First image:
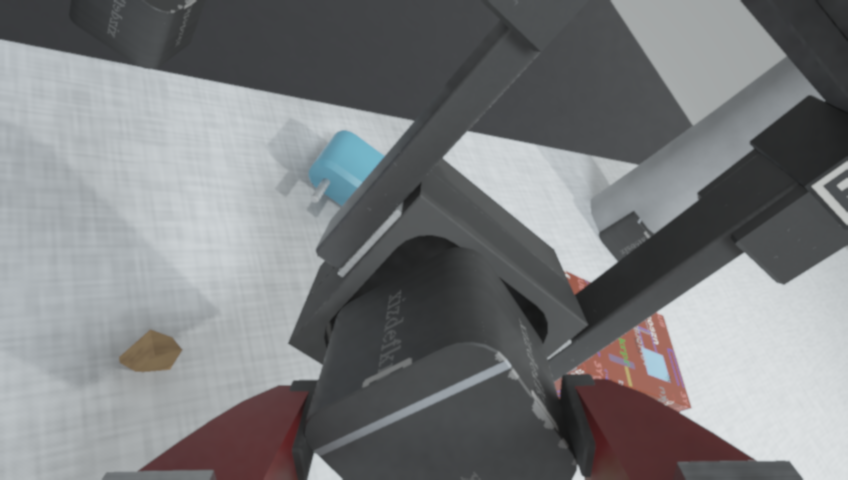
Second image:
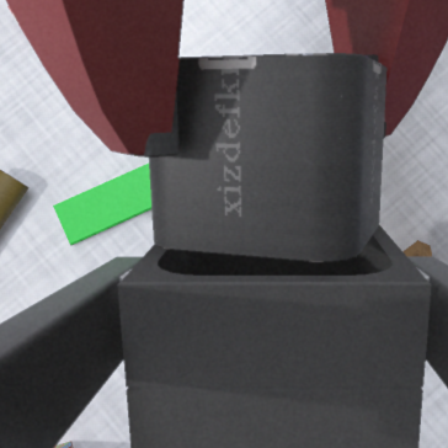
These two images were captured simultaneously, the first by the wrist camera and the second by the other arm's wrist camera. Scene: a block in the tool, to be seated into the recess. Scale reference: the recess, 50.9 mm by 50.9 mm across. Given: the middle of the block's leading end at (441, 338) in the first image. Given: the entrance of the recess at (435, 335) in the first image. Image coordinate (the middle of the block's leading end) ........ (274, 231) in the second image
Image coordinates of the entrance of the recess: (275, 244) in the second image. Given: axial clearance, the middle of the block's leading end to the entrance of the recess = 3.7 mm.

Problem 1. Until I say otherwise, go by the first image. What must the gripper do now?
Turn the block 18 degrees anticlockwise, as seen from its back end. Then slide it straight in.
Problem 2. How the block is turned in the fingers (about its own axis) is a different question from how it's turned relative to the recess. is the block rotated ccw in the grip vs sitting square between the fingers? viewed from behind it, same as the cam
yes
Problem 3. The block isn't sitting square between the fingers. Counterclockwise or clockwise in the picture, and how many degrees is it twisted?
Counterclockwise, 31°
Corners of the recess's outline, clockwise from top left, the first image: (423, 218), (565, 327), (444, 428), (308, 343)
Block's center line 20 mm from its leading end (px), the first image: (441, 391)
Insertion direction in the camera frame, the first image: [0.02, -0.45, 0.89]
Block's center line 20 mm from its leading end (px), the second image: (274, 146)
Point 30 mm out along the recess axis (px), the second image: (275, 117)
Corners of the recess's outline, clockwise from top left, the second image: (187, 222), (363, 222), (402, 275), (146, 275)
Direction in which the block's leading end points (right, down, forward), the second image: [0.00, 0.97, 0.26]
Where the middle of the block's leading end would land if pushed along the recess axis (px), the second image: (274, 246)
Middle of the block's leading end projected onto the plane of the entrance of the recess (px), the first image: (441, 330)
